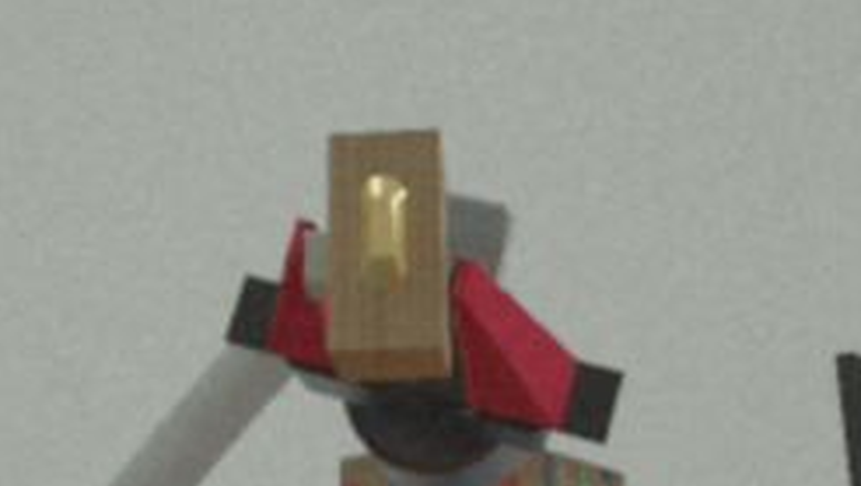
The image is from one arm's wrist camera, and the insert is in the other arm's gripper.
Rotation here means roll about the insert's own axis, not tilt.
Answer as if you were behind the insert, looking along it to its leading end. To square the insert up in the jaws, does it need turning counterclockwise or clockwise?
counterclockwise

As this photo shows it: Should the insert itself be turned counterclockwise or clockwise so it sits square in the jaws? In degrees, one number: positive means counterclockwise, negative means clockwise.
-17
